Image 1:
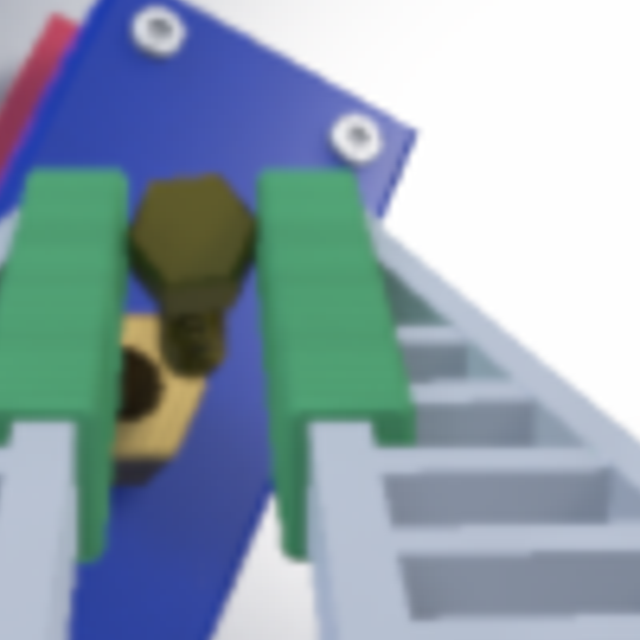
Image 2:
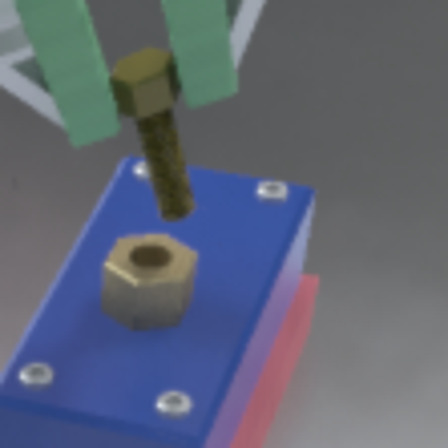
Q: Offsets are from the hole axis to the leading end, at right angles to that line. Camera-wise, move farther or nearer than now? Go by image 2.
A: Nearer

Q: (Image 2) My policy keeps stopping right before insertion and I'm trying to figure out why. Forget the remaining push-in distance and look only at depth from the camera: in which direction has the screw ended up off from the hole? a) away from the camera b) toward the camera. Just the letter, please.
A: a

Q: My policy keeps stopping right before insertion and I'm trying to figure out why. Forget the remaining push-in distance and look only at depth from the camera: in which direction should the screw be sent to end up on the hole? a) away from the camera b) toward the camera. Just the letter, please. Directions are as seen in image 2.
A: b

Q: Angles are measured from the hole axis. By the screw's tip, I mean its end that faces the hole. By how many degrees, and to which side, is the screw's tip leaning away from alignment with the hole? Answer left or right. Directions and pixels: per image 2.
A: 18 degrees, right

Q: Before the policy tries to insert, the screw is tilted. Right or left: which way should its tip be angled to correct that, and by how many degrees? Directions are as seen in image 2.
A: Left, 18 degrees

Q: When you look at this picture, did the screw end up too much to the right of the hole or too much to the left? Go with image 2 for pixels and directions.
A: right
